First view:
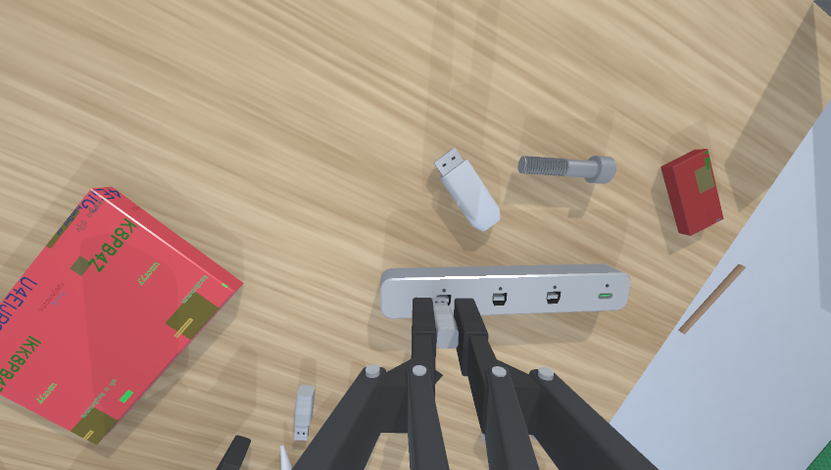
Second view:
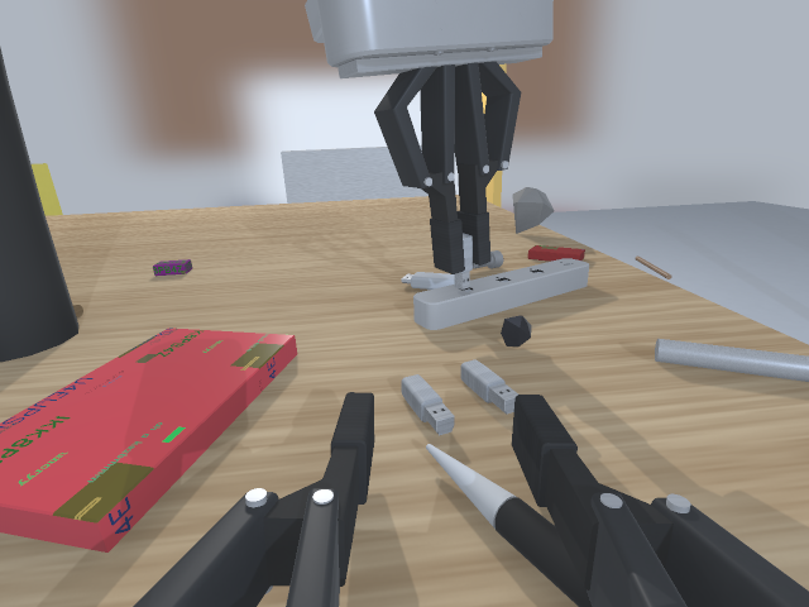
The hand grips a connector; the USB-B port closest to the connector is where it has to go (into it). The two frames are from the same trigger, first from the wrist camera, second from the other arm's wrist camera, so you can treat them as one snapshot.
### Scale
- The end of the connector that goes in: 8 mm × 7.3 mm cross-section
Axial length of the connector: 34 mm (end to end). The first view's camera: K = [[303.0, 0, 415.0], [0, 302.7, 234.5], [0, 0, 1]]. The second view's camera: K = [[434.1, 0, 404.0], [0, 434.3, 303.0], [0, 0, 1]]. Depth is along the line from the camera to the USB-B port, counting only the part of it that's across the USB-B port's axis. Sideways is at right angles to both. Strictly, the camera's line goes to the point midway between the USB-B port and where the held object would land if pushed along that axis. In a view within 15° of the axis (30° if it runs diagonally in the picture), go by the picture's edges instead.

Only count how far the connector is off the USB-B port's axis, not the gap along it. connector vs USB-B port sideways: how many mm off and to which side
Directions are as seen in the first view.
3 mm, left
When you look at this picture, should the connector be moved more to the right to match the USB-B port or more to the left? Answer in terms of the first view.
right
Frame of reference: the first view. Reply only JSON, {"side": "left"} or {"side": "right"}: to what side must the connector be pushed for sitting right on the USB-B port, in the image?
{"side": "right"}
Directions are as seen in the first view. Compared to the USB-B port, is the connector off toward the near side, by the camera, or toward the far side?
Toward the near side, 1 mm.
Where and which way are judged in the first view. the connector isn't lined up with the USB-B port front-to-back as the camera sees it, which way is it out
forward, toward the camera
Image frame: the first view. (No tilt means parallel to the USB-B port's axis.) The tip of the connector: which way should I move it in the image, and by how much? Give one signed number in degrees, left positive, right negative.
3°
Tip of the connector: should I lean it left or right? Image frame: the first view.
Left.
